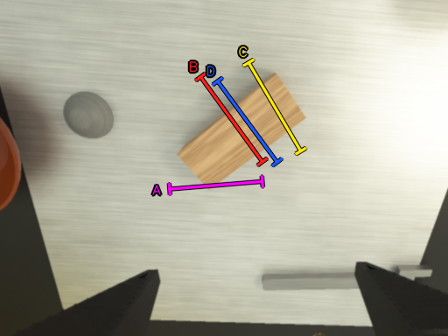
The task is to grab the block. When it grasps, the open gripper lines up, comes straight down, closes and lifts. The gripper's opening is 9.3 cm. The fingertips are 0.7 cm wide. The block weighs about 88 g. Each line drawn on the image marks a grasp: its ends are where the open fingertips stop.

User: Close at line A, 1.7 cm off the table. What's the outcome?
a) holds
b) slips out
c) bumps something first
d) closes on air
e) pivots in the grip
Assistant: b
